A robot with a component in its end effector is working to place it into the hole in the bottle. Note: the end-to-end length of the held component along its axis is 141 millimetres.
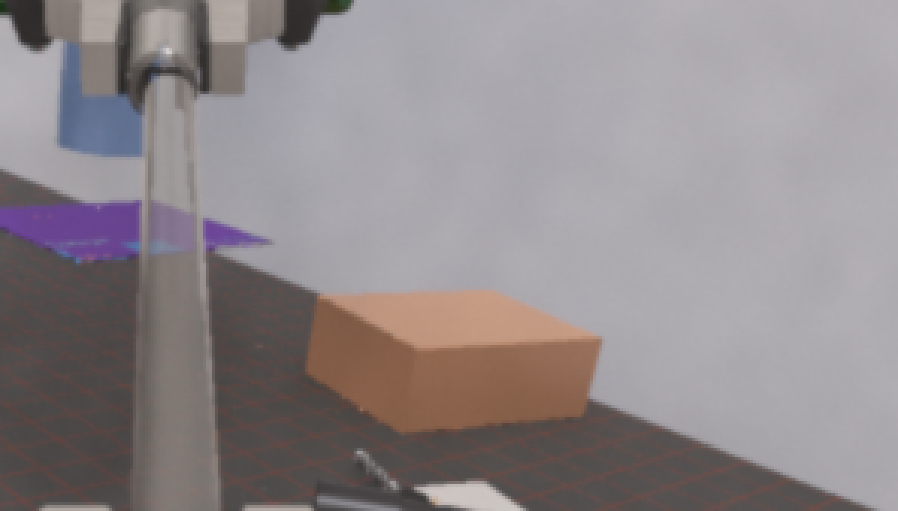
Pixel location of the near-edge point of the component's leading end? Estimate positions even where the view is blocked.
(170, 73)
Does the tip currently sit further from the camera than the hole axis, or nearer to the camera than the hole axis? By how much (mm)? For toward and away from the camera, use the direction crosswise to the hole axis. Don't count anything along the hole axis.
0.4 mm nearer
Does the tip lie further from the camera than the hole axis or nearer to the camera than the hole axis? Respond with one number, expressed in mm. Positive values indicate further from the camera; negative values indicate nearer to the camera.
-0.4
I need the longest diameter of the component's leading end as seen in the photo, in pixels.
49
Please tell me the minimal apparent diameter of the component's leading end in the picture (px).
48
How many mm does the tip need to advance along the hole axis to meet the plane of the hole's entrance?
7.6 mm
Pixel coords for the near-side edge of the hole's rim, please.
(163, 60)
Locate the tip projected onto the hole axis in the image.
(162, 100)
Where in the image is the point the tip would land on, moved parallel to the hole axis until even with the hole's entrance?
(169, 85)
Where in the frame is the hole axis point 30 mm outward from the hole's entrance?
(161, 141)
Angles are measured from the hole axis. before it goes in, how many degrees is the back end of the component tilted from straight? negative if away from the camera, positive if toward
-2.1°
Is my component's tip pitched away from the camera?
No.
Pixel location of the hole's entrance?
(162, 87)
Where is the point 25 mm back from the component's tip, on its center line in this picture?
(170, 150)
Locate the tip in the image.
(169, 98)
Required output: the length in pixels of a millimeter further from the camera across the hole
5.4
